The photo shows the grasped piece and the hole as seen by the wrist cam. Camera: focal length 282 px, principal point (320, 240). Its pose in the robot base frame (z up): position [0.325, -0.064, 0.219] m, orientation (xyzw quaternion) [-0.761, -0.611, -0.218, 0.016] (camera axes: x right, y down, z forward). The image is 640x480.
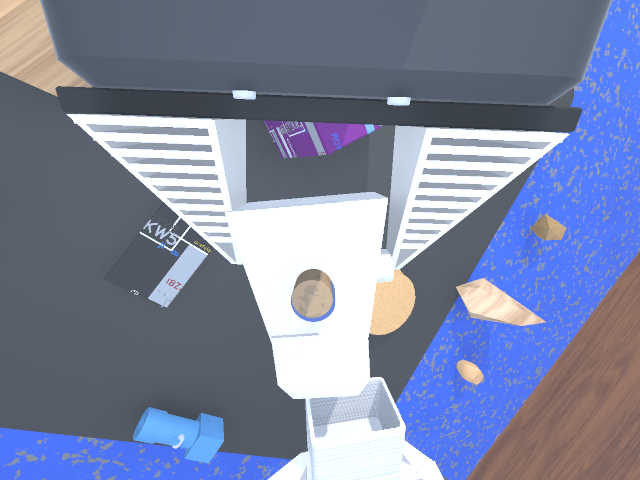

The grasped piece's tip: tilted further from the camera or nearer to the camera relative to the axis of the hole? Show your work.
Tip at (325, 380)
50 mm back along its center line: (312, 249)
If it were straight, that would be at (323, 254)
The difference has a component of 5.9 px further from the camera
At about 1.2 px/mm, that's 5.9 / 1.2 = 4.9 mm
Its tail end leans asin(4.9 / 50) = 6° that way, so its tip points nearer to the camera
So: Nearer
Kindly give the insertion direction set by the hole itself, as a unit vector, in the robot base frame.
[0.99, -0.13, -0.07]
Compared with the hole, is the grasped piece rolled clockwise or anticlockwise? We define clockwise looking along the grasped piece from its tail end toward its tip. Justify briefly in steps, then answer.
Across its tip, its midline runs from (294, 382) to (357, 378)
Matched to the hole, that would run from (294, 386) to (356, 374)
So it's rolled about 10° clockwise
So: Clockwise
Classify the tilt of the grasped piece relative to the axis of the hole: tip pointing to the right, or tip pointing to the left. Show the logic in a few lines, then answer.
Tip at (325, 380)
50 mm back along its center line: (312, 249)
If it were straight, that would be at (323, 254)
The difference has a component of 12.0 px to the left
At about 3.15 px/mm, that's 12.0 / 3.15 = 3.8 mm
Its tail end leans asin(3.8 / 50) = 4° that way, so its tip points to the right
So: Right
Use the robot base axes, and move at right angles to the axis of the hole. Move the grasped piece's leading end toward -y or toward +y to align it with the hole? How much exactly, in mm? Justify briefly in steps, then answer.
Move to the right ≈ 9.8 mm, along [0.14, 0.90, 0.42]
Move further from the camera ≈ 1.8 mm, along [-0.01, 0.42, -0.91]
y: 9.8 × 0.9 + 1.8 × 0.42 = 9.6 mm
So: +y, 9.6 mm
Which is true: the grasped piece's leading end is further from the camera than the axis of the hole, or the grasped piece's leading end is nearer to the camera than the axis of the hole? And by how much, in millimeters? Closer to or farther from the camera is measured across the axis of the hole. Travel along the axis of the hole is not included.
Nearer, 1.8 mm
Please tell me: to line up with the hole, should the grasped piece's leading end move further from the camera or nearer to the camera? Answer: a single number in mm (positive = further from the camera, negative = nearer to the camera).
+1.8
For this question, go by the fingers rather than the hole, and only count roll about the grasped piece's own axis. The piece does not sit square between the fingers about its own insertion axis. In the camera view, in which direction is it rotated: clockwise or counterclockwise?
Clockwise
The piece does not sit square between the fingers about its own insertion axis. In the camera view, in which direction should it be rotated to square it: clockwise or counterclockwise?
Counterclockwise
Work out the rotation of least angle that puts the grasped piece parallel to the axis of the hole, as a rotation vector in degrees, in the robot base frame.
[1, 7, -2]
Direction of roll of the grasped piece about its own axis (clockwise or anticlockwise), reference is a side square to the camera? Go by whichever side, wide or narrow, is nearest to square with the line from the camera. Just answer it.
Clockwise
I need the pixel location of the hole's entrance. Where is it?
(351, 406)
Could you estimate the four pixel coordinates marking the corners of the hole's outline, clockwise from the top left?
(307, 388), (380, 378), (402, 426), (315, 441)
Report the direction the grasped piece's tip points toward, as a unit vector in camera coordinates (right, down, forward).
[0.09, 0.97, 0.23]
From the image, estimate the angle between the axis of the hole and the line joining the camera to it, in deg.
40 deg
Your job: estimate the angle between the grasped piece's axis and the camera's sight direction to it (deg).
50 deg
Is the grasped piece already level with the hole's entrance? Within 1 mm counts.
No
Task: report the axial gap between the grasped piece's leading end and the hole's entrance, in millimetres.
14.3 mm
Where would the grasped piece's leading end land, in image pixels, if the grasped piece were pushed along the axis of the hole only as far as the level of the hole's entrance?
(326, 409)
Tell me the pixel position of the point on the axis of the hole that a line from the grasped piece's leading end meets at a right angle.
(352, 377)
